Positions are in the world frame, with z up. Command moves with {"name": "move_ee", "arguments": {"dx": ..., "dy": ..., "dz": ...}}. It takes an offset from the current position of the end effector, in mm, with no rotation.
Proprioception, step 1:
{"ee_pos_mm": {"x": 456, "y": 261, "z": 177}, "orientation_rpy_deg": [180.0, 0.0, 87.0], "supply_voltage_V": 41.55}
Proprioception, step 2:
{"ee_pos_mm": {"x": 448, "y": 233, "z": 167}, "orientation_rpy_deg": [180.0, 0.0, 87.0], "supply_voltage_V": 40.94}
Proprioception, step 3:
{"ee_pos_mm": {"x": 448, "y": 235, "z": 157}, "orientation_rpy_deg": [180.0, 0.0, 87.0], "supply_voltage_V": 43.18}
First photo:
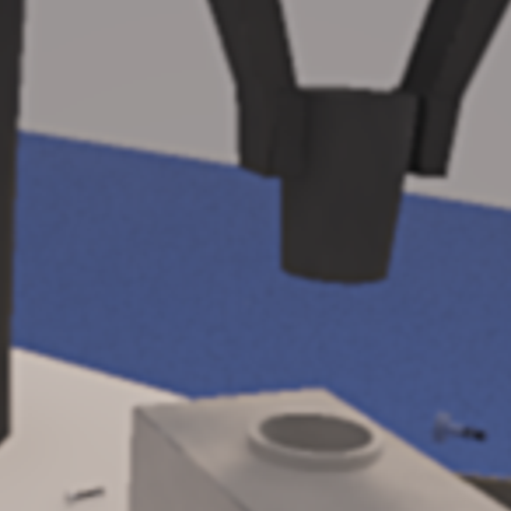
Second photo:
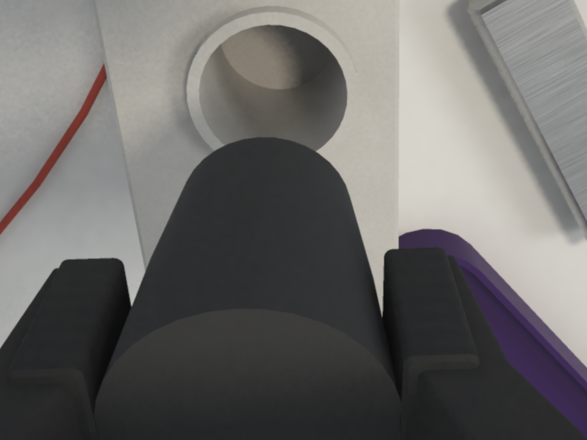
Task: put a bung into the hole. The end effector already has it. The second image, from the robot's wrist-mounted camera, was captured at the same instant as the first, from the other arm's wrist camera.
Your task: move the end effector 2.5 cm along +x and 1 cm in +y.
{"name": "move_ee", "arguments": {"dx": 25, "dy": 10, "dz": 0}}
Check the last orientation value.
[180.0, 0.0, 87.0]
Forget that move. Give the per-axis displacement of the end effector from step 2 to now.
{"x": 0, "y": 2, "z": -10}
